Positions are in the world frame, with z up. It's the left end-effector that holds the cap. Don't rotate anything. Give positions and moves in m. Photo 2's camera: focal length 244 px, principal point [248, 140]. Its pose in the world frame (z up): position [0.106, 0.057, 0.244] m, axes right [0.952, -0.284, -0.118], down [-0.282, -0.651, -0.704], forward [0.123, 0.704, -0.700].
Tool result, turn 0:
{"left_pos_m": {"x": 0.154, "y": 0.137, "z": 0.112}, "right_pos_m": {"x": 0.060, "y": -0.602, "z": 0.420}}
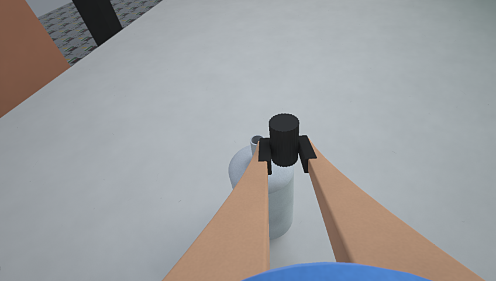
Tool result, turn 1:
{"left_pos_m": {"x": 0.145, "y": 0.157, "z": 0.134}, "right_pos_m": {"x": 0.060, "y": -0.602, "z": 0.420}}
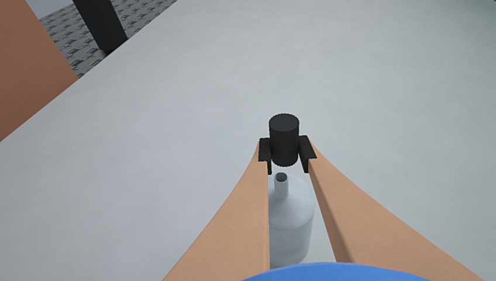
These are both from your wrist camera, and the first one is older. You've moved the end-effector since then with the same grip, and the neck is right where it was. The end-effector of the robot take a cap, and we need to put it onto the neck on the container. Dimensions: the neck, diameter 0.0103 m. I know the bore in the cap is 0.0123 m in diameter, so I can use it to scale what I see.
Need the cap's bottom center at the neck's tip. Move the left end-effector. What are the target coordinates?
{"x": 0.144, "y": 0.162, "z": 0.108}
